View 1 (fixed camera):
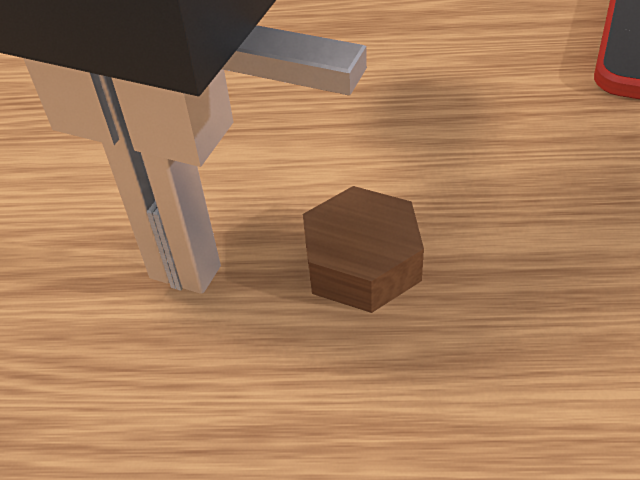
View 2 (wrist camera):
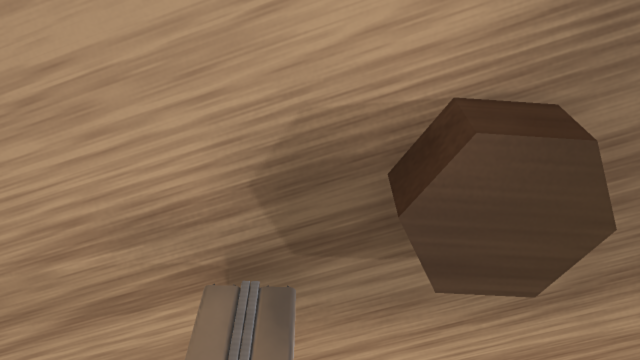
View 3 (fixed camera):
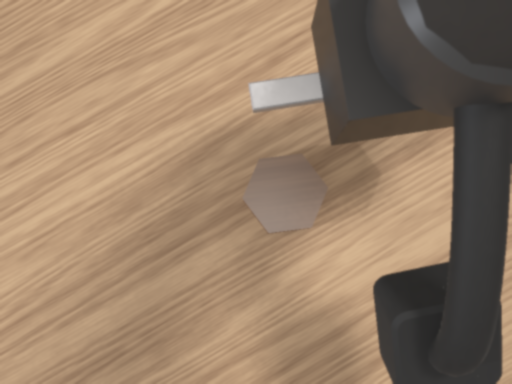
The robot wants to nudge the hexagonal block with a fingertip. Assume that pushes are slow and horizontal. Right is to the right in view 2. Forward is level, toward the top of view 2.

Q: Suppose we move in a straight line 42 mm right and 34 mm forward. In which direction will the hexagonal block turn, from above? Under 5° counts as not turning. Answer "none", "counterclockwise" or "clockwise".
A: clockwise

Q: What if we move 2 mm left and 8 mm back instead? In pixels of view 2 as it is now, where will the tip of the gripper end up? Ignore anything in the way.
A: (243, 330)
